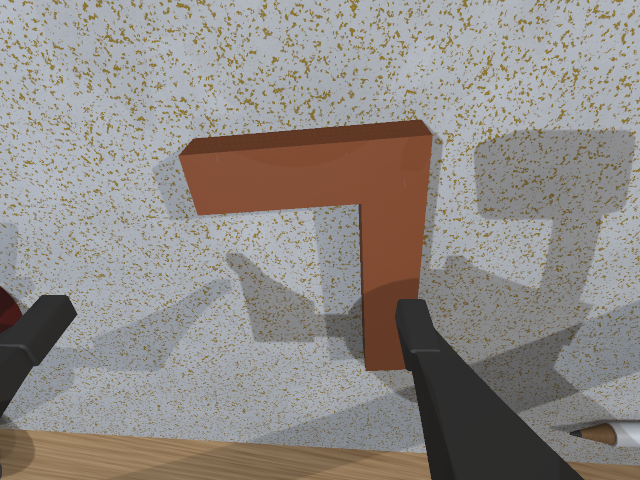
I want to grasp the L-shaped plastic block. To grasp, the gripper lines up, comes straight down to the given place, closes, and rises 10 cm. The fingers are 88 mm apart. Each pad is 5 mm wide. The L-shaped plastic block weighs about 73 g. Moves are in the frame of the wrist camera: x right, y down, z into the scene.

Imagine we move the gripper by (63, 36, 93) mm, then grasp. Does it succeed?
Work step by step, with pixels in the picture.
Open fingertips: (311, 341) and (477, 343)
Their height above the table: 10 mm
Way in: clear.
The fingers overlap it by 8 mm from their tips.
Width at the pads: 24 mm
Once gripped, the pads press on it about 5° from head-on.
Weight: about 73 g
Center of mass: (355, 239), 68 mm horizontally from the middle of where it's gripped
The pads can hold that.
Answer: Yes.

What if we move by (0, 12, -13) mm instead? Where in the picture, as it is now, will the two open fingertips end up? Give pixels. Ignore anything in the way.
(36, 364) and (407, 368)
